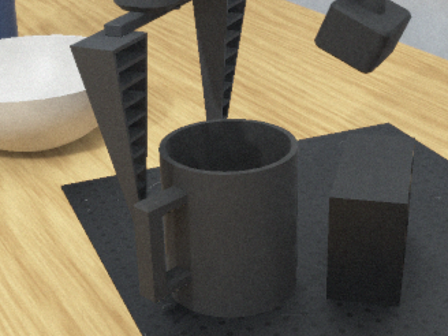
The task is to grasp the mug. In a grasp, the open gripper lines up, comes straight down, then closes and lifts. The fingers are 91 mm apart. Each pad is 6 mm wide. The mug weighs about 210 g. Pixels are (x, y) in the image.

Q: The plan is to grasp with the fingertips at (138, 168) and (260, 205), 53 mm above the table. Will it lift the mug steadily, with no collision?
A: Yes
